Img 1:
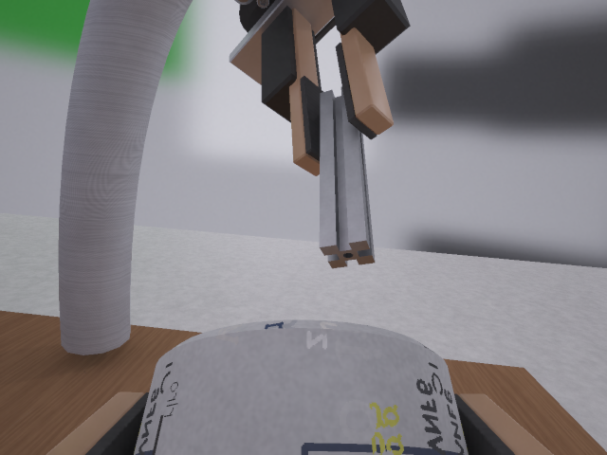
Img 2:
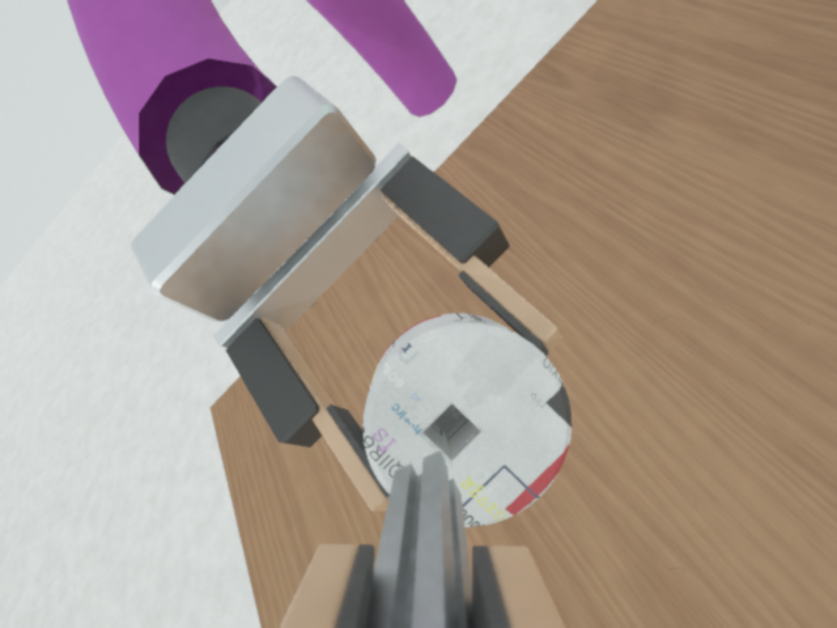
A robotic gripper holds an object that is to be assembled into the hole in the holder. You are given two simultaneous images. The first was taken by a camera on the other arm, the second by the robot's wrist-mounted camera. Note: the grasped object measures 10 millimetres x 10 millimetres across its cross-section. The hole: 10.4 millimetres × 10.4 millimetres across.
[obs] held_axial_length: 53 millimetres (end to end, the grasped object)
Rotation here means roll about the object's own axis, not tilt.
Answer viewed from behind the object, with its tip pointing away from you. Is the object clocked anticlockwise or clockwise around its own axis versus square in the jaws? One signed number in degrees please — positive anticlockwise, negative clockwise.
+26
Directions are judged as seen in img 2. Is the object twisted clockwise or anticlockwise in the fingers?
anticlockwise
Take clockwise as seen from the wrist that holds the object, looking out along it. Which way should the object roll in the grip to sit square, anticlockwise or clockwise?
clockwise
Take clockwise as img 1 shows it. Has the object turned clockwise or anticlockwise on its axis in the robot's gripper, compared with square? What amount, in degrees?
26° clockwise
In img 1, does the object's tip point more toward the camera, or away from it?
toward
